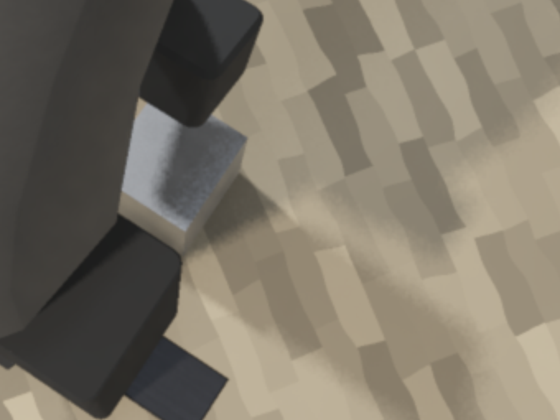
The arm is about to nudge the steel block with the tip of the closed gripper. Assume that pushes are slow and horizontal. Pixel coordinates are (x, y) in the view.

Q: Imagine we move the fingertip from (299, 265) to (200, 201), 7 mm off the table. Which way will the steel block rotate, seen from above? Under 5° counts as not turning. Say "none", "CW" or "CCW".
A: none
